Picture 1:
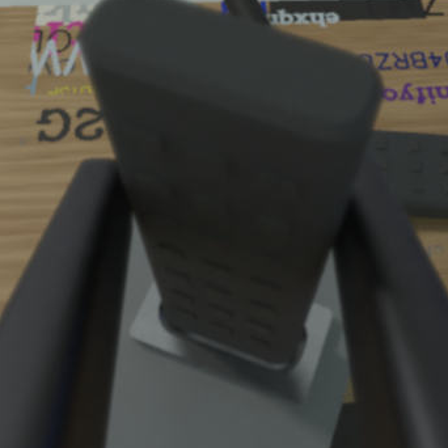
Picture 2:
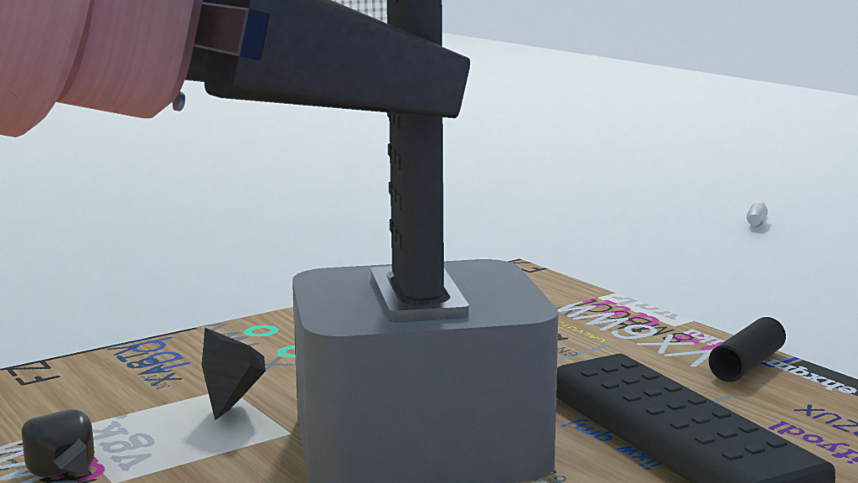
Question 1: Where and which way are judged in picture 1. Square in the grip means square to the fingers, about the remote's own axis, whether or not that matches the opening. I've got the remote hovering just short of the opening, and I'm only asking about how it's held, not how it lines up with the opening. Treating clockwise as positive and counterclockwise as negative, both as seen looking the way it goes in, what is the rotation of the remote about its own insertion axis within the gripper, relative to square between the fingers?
23°
